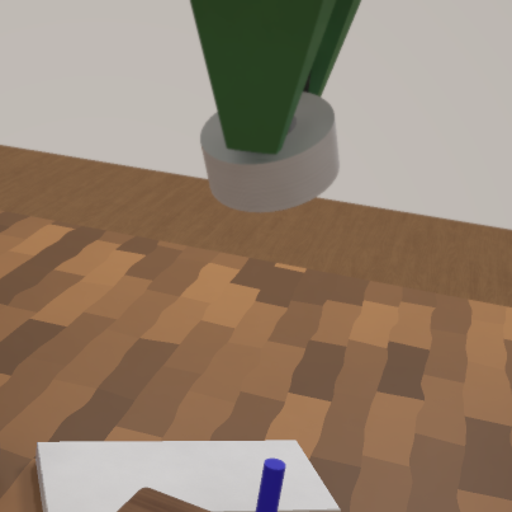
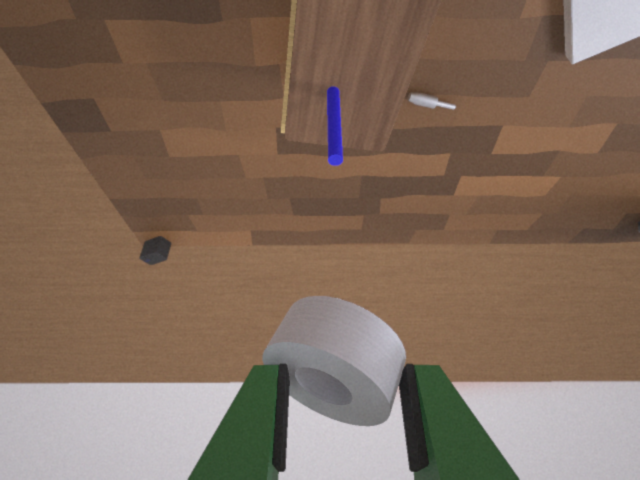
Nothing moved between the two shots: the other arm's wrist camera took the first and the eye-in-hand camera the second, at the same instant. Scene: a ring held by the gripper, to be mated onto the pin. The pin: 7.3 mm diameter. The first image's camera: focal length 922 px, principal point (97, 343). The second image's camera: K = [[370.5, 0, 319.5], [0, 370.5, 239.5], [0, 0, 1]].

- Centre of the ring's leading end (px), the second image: (344, 339)
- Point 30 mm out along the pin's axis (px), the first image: (289, 384)
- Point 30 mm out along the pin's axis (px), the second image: (337, 206)
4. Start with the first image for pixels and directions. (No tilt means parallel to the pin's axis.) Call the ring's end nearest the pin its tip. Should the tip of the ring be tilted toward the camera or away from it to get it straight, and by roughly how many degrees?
Toward the camera, 22°
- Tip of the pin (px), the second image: (335, 160)
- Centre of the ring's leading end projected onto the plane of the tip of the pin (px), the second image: (336, 134)
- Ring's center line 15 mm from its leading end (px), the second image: (325, 382)
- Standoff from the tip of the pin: 96.3 mm
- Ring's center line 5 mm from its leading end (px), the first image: (271, 159)
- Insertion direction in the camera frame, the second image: [0.00, -0.82, 0.58]
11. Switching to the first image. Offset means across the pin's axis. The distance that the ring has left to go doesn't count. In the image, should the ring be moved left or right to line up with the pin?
Right
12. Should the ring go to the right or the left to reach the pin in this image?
The right
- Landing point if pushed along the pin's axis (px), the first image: (230, 452)
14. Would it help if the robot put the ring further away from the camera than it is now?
No
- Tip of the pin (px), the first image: (275, 463)
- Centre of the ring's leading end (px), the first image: (273, 173)
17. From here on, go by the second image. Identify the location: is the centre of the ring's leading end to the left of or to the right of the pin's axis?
Right
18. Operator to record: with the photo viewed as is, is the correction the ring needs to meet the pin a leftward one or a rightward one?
Leftward
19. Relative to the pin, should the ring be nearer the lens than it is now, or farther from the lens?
Farther
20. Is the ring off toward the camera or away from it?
toward
